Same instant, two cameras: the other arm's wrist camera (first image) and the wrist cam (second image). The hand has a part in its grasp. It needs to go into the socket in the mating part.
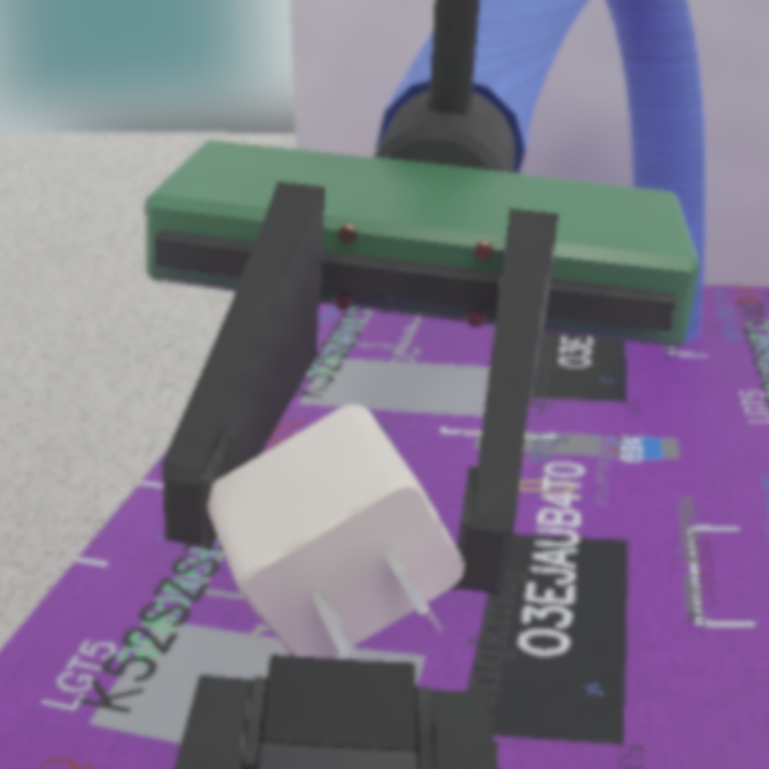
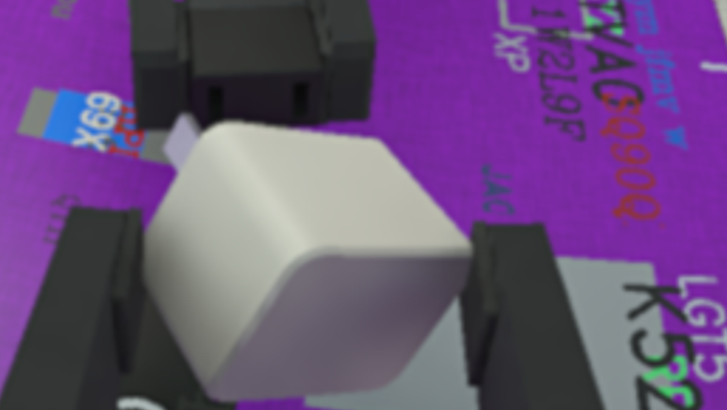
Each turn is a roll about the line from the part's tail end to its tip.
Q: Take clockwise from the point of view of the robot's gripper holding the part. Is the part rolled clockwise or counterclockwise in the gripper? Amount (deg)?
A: clockwise, 29 deg
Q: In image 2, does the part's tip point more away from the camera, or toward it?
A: away
